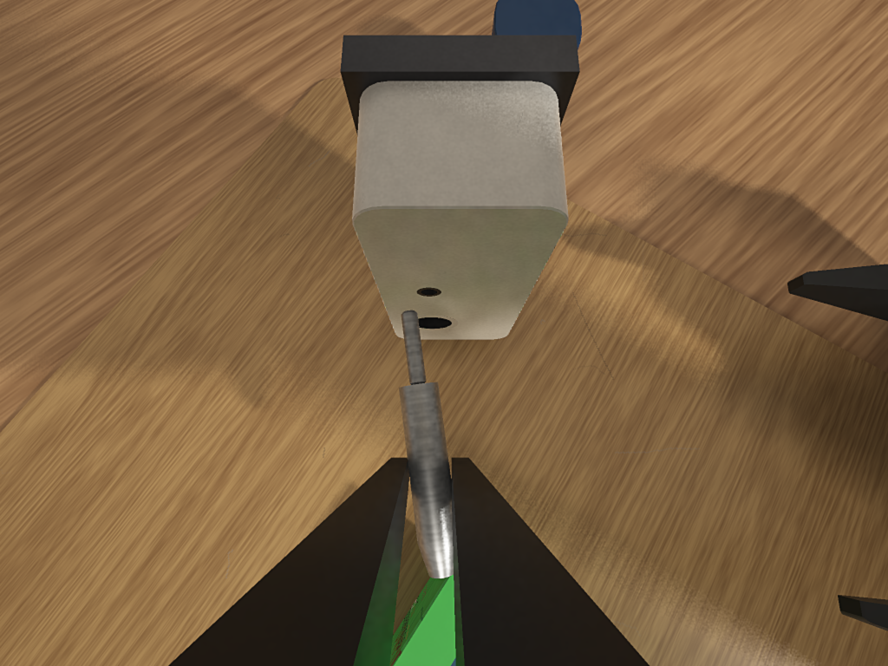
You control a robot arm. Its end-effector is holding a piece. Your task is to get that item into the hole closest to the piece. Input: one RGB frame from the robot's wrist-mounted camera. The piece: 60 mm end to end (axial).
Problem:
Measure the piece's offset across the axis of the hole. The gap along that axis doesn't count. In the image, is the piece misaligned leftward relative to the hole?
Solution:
Yes
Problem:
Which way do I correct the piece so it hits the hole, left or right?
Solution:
right
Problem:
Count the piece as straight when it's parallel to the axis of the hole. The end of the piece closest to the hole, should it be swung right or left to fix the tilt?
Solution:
It should be swung right.
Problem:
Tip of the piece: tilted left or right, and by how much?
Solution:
Left by 8.3°
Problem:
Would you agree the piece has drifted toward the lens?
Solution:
Yes
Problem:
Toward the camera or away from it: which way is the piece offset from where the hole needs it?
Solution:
Toward
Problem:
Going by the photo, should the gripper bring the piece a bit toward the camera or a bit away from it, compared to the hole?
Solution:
A bit away from the camera, 5.7 mm.
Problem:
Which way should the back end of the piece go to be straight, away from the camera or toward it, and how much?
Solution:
Toward the camera, 5.7 degrees.
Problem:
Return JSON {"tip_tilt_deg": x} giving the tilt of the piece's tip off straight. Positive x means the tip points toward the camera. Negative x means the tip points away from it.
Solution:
{"tip_tilt_deg": 5.7}
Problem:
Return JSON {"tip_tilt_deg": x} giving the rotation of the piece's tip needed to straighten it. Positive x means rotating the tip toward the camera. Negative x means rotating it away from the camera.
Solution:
{"tip_tilt_deg": -5.7}
